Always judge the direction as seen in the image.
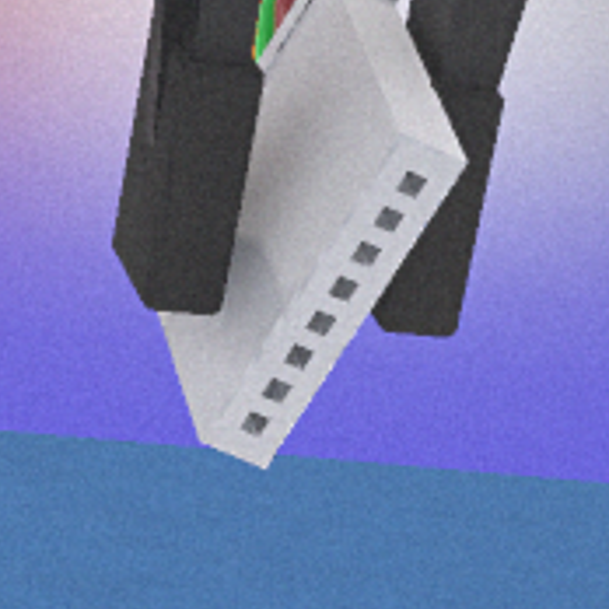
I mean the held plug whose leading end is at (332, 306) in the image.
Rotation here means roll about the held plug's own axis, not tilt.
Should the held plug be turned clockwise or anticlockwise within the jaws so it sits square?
anticlockwise
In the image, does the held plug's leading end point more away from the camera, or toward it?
toward
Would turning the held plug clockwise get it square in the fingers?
no
